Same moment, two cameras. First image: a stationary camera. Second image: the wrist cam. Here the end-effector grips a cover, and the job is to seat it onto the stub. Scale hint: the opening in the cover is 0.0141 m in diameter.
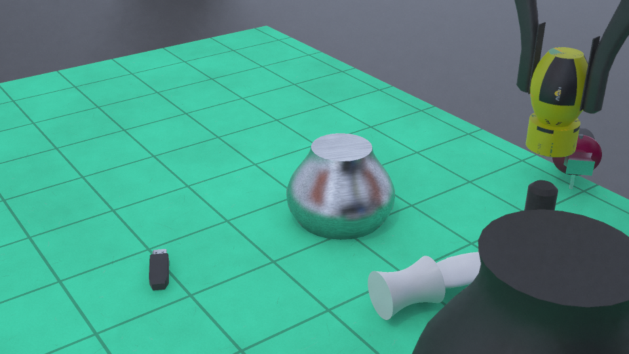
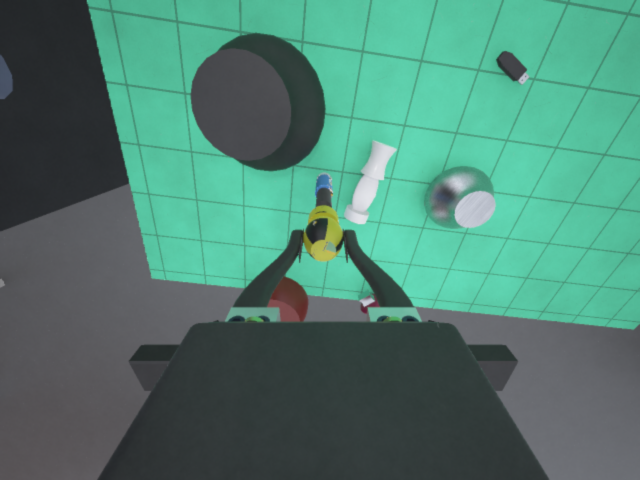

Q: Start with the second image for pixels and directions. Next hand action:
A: It's lined up and straight, so guide it straight on.

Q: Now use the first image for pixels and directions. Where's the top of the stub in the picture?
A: (543, 185)

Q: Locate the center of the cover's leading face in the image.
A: (550, 146)

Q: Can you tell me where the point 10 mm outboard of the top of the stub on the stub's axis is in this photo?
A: (547, 165)

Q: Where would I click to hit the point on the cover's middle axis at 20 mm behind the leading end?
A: (557, 104)

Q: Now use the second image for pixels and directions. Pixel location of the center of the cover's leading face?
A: (323, 219)

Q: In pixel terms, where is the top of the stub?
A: (323, 209)

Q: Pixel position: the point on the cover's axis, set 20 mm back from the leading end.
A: (323, 232)

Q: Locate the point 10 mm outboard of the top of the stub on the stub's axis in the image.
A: (323, 214)

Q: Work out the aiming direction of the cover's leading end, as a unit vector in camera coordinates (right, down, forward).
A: [0.00, -0.45, 0.89]

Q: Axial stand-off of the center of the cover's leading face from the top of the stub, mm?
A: 19 mm

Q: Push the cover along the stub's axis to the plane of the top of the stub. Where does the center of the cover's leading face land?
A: (323, 209)

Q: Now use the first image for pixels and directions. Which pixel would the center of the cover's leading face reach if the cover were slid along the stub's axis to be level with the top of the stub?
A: (543, 185)

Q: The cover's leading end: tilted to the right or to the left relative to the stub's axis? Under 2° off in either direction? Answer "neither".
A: neither
